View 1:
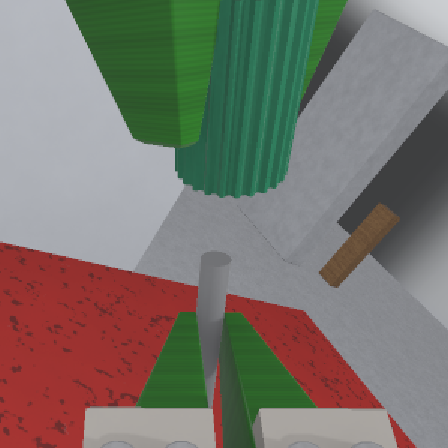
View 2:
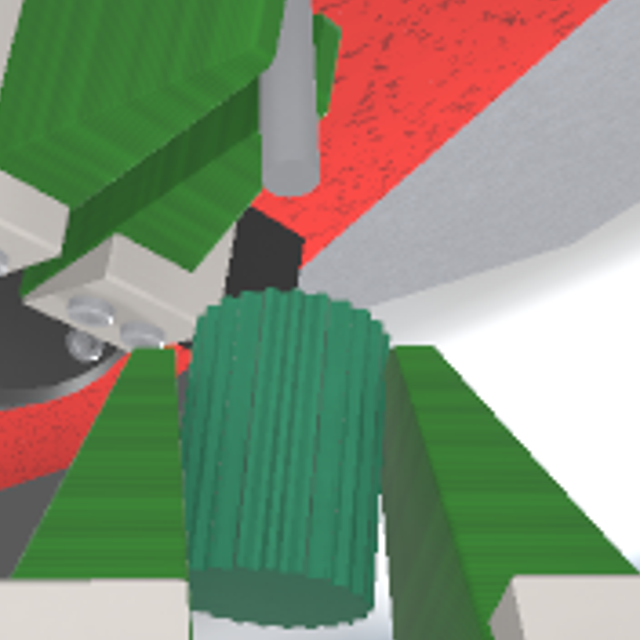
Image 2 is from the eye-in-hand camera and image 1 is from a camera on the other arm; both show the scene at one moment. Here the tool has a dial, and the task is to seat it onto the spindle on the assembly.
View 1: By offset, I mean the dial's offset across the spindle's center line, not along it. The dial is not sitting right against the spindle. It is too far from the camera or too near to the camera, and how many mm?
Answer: Too near to the camera, by 1.0 mm.
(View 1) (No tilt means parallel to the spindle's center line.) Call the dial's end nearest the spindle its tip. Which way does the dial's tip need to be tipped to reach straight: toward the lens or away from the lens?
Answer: Toward the lens, by 7.4°.
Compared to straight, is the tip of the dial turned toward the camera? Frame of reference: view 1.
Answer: No
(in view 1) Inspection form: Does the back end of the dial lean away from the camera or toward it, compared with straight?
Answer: The back end leans 7.4° toward the camera.
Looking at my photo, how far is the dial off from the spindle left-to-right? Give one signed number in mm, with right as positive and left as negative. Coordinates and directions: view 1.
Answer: +0.7 mm
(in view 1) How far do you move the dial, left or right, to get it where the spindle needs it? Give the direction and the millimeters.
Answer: 0.7 mm left
